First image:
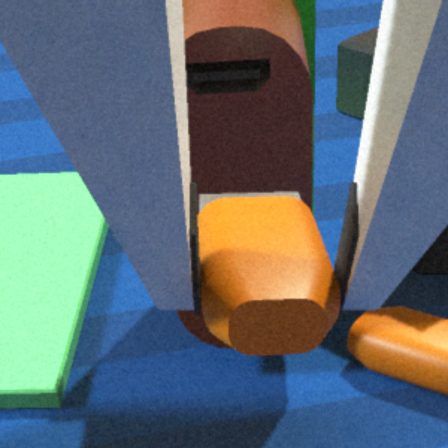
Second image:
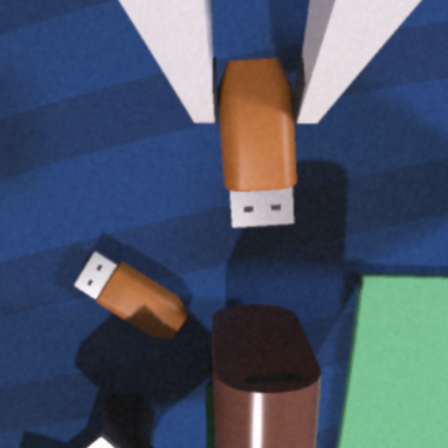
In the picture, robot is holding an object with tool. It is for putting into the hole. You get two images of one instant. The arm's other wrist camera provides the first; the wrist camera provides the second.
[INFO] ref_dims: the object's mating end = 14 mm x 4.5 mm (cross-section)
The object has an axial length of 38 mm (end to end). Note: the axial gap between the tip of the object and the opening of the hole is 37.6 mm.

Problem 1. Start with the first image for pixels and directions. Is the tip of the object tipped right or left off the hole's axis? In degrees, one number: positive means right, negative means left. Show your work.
Tip at (248, 208)
30 mm back along its center line: (270, 298)
If it were straight, that would be at (253, 322)
The difference has a component of 17.6 px right
At about 8.33 px/mm, that's 17.6 / 8.33 = 2.1 mm
Its tail end leans asin(2.1 / 30) = 4° that way, so its tip points left
So: -4

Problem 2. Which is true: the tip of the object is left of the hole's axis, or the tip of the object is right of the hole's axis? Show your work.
Tip at (248, 208), hole at (226, 77)
Gap along the axis ≈ 37.6 mm
Pushed straight in, it lands at (244, 105)
Its miss has a component of 16.8 px right
Scale that way ≈ 5.96 px/mm
Offset = 16.8 / 5.96 = 2.8 mm
So: right

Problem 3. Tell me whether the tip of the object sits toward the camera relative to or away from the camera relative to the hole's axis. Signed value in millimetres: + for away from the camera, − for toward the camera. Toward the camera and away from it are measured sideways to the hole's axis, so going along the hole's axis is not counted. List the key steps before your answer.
The first image: tip at (248, 208), hole at (226, 77)
The second image: tip at (262, 223), hole at (273, 377)
Let g be the gap along the axis, d the offset away from the first image's camera, and s the offset to the right in the first image
s ≈ 2.8 mm
In the first image it looks 16.7 mm out along the axis: 0.33 g + 0.94 d - 0.02 s = 16.7
In the second image it looks 35.3 mm out along the axis: 0.88 g + 0.46 d - 0.05 s = 35.3
Solving: g = 37.9 mm, d = 4.5 mm
So: +4.5

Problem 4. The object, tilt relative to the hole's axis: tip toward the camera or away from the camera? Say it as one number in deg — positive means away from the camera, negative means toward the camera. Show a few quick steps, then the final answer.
Tip at (248, 208)
30 mm back along its center line: (270, 298)
If it were straight, that would be at (253, 322)
The difference has a component of 22.3 px toward the camera
At about 7.38 px/mm, that's 22.3 / 7.38 = 3.0 mm
Its tail end leans asin(3.0 / 30) = 6° that way, so its tip points away from the camera
So: +6

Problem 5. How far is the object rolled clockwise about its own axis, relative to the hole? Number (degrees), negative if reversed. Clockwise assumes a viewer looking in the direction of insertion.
+3

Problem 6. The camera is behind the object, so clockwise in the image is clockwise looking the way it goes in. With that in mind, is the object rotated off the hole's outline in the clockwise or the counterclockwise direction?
It's rotated off in the clockwise direction.
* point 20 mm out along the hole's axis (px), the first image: (226, 125)
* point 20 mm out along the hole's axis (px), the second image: (275, 301)
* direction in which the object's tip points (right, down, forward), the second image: [0.07, 0.92, 0.38]
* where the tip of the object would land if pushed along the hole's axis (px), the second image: (260, 369)

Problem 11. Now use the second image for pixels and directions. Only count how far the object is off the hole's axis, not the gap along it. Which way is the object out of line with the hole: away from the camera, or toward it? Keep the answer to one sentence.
It is out of line away from the camera.

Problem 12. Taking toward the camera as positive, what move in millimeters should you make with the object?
4.4 mm
